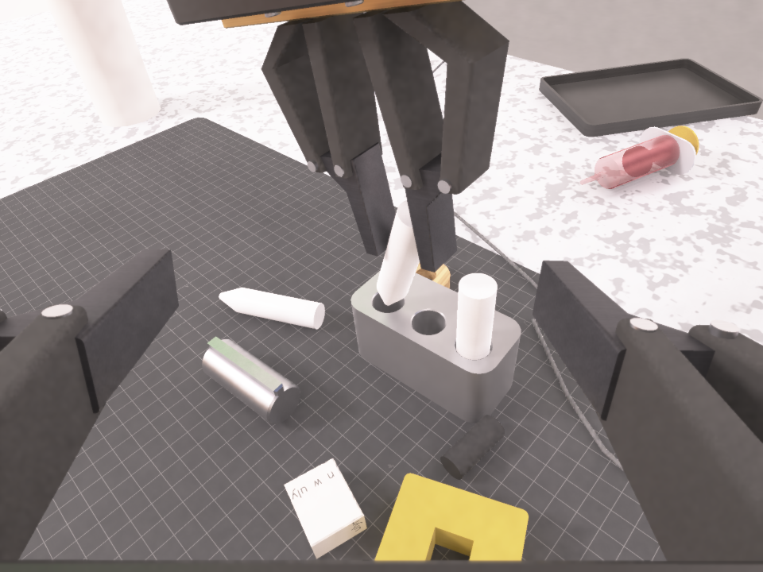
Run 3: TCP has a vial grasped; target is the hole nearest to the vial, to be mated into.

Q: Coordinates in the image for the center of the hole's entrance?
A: (388,300)
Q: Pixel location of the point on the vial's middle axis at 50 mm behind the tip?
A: (408,238)
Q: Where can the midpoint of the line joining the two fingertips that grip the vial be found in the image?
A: (410,251)
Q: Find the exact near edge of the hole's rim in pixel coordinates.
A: (389,312)
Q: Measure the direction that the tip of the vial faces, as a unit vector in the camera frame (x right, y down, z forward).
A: [-0.16, 0.54, 0.83]
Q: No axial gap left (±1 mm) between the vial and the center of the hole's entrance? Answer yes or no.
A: Yes
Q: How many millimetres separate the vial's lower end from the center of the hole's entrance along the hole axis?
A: 1 mm
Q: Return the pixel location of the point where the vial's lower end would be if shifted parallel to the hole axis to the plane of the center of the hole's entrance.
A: (387,303)
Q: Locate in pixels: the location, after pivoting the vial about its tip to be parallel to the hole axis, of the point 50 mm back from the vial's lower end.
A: (380,217)
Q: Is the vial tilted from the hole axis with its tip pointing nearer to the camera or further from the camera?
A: Further
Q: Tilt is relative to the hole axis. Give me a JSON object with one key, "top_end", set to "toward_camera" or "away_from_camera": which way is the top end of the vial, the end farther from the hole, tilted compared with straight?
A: {"top_end": "toward_camera"}
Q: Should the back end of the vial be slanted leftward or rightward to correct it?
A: It should be slanted leftward.
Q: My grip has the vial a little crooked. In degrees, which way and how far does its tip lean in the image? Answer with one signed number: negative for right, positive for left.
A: 12°
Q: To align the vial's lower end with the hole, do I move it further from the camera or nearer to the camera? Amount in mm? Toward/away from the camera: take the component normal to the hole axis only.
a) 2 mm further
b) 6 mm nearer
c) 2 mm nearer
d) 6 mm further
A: a
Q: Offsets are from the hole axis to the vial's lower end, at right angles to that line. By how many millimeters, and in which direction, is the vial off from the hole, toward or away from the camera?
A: 2 mm toward the camera
